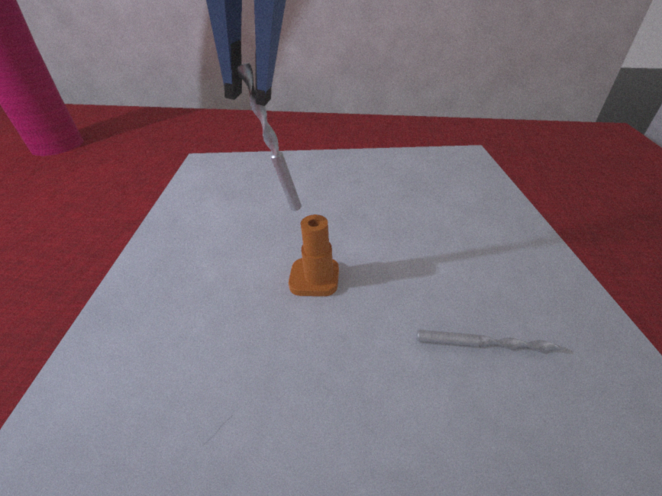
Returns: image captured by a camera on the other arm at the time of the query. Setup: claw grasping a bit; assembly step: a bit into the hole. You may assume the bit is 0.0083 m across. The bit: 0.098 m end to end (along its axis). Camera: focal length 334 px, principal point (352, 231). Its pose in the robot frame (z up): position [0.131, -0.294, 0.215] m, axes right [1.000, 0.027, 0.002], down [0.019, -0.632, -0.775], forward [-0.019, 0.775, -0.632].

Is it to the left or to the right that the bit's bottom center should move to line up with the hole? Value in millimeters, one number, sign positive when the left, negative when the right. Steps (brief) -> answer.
Bottom at (296, 208), hole at (314, 222)
Gap along the axis ≈ 11.1 mm
Pushed straight in, it lands at (298, 220)
Its miss has a component of 15.9 px to the left
Scale that way ≈ 1.35 px/mm
Offset = 15.9 / 1.35 = 11.8 mm
=> -11.8

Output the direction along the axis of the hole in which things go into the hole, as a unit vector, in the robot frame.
[0.00, 0.00, -1.00]

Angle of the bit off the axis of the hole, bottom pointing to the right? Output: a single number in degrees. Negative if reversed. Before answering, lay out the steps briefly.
Bottom at (296, 208)
50 mm back along its center line: (272, 144)
If it were straight, that would be at (288, 143)
The difference has a component of 15.8 px to the left
At about 1.6 px/mm, that's 15.8 / 1.6 = 9.9 mm
Its back end leans asin(9.9 / 50) = 11° that way, so its bottom points to the right
=> 11

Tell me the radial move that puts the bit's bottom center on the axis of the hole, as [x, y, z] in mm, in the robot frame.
[12.5, -2.3, 0.0]

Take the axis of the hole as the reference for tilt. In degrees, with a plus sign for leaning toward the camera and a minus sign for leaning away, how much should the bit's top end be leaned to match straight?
+2°

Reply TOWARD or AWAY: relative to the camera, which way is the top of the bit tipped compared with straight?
AWAY

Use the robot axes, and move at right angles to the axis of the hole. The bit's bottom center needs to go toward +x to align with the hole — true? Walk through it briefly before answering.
Move to the right ≈ 11.8 mm, along [0.98, 0.20, 0.00]
Move away from the viewer ≈ -4.8 mm, along [-0.20, 0.98, 0.00]
x: 11.8 × 0.98 + -4.8 × -0.2 = 12.5 mm
=> Yes

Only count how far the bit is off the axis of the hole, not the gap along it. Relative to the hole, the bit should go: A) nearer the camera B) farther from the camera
A
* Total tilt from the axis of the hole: 12 degrees
